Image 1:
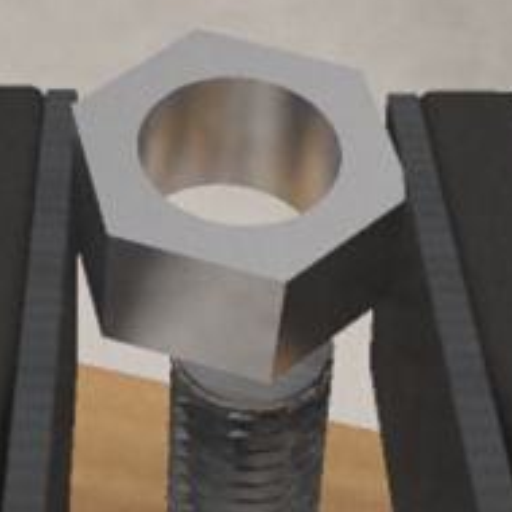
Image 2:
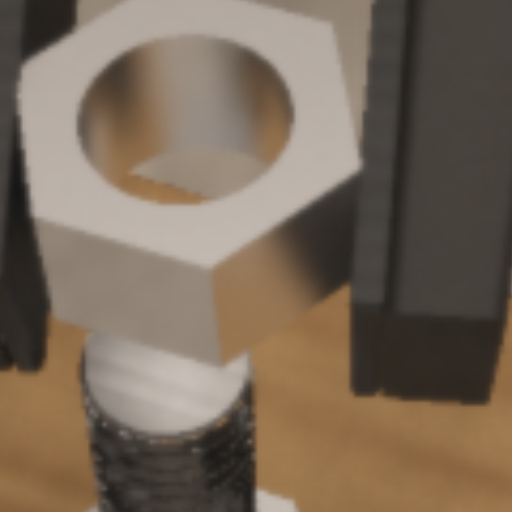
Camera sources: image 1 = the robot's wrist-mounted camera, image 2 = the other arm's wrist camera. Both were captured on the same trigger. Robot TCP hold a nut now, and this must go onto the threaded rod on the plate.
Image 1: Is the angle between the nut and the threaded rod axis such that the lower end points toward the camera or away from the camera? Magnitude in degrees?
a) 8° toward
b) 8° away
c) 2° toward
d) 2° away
d
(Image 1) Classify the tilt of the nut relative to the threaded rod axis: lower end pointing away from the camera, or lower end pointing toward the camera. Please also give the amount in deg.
away, 2°
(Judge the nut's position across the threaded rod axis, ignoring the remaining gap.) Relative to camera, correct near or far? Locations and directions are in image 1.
Far
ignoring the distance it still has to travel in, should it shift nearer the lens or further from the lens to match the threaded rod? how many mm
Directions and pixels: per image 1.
further from the lens, 2.4 mm
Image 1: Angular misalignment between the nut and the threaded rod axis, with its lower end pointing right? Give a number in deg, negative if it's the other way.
-3
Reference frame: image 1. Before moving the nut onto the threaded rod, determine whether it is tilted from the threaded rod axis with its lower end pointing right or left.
left
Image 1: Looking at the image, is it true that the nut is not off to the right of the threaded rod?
Yes
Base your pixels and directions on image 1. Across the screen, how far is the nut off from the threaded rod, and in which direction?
1.8 mm to the left
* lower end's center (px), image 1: x=226, y=256
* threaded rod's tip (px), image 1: x=252, y=341
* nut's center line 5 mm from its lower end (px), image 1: x=233, y=194
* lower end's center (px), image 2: x=198, y=228
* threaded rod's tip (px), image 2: x=166, y=362
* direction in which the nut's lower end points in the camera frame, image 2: [0.05, 0.44, 0.90]
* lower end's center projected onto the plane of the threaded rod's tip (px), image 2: x=204, y=330
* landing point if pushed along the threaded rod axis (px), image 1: x=220, y=370
